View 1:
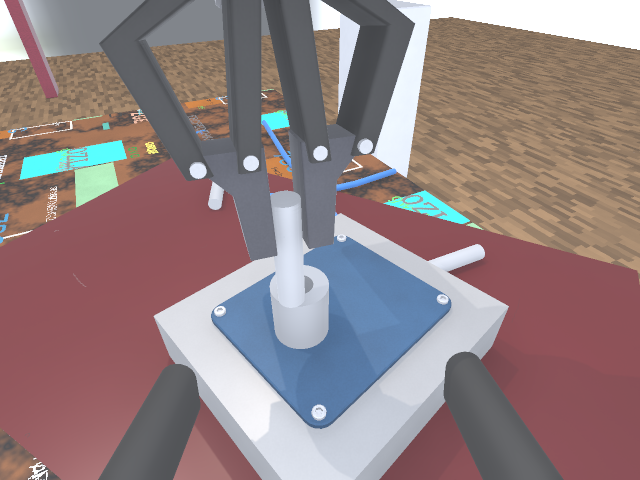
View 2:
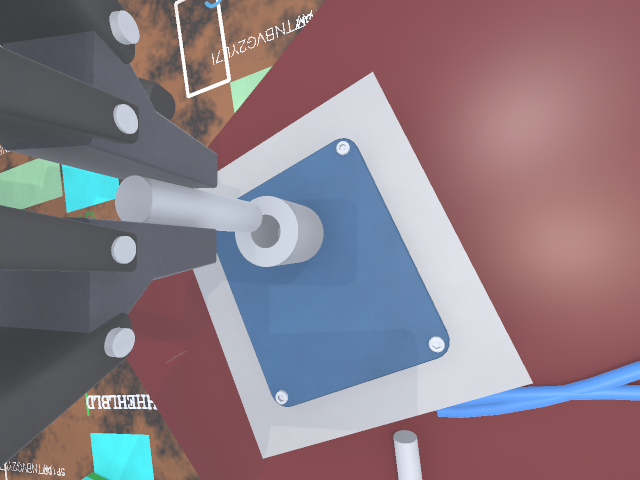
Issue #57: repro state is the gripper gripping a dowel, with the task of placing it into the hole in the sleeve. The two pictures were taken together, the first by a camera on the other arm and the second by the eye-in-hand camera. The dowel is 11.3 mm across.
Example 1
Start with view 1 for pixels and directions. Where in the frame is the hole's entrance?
(299, 284)

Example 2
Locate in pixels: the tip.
(291, 297)

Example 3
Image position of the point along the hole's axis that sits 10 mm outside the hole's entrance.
(298, 267)

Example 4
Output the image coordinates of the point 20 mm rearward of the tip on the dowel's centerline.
(289, 261)

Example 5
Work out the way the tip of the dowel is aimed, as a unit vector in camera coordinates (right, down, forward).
[0.01, 0.79, 0.61]

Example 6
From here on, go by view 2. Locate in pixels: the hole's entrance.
(265, 231)

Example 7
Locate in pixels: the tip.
(249, 217)

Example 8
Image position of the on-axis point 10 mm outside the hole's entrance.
(250, 230)

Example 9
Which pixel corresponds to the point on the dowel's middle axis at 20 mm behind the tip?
(214, 212)

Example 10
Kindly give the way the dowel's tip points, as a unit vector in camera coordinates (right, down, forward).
[0.33, 0.01, 0.95]

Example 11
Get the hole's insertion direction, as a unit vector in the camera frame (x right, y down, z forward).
[0.33, 0.01, 0.95]

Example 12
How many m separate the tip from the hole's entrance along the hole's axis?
0.0002 m

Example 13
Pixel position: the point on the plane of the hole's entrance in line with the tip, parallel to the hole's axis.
(249, 217)

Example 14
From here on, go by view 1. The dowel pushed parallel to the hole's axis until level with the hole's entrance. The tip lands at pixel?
(291, 298)

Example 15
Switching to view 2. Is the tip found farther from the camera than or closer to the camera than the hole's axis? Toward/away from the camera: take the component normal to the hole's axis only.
farther

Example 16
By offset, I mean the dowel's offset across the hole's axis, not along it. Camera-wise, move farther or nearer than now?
Nearer
